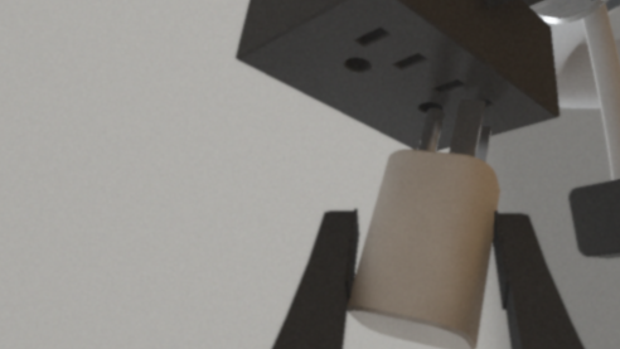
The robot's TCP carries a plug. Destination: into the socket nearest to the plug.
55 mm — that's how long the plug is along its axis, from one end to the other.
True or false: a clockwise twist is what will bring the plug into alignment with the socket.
False

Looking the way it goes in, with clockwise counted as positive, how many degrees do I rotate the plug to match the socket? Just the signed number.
-26

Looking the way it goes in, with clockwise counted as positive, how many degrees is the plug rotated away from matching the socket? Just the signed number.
+26

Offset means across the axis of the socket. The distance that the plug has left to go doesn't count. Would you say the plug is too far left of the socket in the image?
No

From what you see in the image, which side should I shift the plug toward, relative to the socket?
The left

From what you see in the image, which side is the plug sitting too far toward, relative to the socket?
The right

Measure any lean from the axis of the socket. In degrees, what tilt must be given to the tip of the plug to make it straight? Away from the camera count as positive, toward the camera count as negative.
-4°

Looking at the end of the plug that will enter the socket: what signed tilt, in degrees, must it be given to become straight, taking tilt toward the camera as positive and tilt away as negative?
4°

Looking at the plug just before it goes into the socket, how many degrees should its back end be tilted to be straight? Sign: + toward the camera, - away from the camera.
-4°

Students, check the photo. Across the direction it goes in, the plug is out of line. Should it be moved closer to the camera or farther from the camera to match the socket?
Closer

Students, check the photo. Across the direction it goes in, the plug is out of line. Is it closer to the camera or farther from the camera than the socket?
Farther

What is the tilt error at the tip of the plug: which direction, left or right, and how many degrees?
Right, 10°
